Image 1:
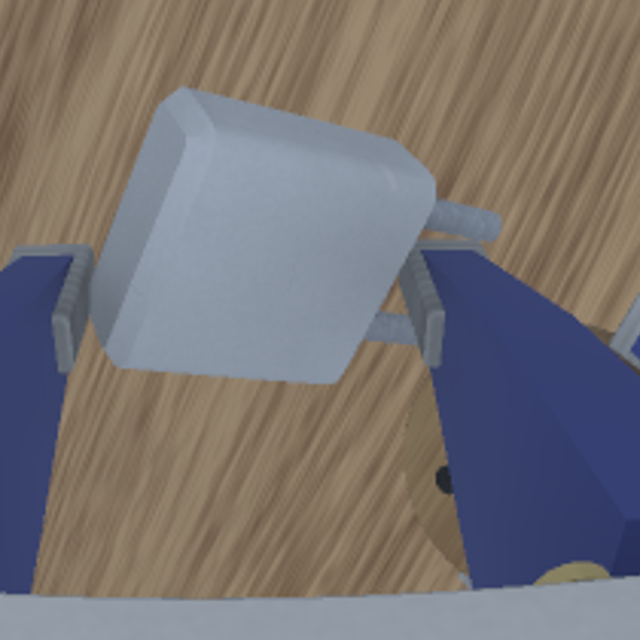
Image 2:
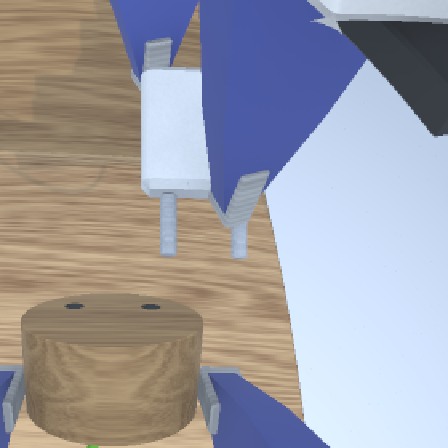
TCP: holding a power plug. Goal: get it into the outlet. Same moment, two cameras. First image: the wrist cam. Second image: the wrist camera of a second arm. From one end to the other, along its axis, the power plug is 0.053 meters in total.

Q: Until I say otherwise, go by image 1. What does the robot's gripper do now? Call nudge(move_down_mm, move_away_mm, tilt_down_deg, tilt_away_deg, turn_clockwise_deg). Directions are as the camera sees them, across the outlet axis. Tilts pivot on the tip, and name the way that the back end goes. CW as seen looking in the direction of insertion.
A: nudge(23.6, 10.5, 12, -12, -3)
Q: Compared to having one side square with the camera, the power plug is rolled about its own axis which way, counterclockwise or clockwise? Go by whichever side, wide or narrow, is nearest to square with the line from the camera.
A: clockwise
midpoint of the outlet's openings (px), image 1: x=474, y=436
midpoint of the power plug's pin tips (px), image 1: x=462, y=281
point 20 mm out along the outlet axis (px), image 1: x=402, y=459
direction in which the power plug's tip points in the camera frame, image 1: [0.86, 0.12, 0.49]
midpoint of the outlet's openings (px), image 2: x=112, y=306
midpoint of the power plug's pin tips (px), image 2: x=204, y=257
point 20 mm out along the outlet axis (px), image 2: x=113, y=226
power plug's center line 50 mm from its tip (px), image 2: x=201, y=84
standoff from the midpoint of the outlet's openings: 11 mm
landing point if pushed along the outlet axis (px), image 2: x=201, y=297
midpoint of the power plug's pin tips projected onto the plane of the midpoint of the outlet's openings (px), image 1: x=500, y=278
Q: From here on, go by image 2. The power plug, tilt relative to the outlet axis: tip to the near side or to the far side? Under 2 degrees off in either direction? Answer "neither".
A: near side
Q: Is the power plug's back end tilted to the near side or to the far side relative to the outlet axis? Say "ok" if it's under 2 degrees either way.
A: far side
